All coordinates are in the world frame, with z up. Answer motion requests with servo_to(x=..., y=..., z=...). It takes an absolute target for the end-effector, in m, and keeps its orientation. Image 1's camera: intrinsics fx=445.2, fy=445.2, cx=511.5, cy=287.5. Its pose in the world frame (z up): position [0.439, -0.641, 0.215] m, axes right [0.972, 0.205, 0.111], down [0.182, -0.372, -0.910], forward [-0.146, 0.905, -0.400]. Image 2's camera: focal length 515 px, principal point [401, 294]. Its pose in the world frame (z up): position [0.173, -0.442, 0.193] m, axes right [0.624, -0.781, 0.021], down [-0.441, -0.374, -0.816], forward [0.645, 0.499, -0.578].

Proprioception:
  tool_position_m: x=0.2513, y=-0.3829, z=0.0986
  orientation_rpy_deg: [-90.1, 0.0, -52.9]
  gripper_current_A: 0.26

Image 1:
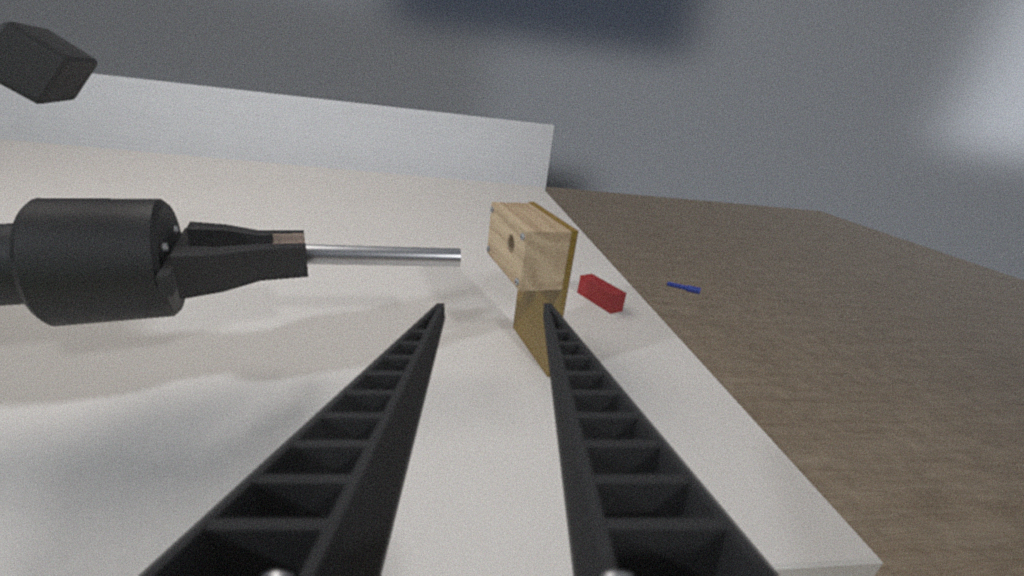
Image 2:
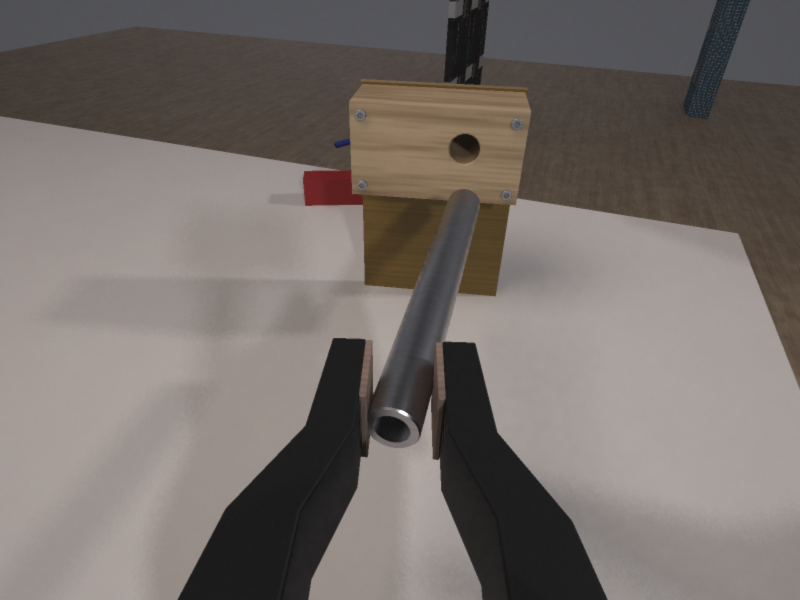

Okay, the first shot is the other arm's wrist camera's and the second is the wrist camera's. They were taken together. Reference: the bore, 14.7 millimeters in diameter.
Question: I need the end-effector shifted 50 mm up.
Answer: servo_to(x=0.2513, y=-0.3829, z=0.1486)
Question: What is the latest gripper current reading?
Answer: 0.26 A
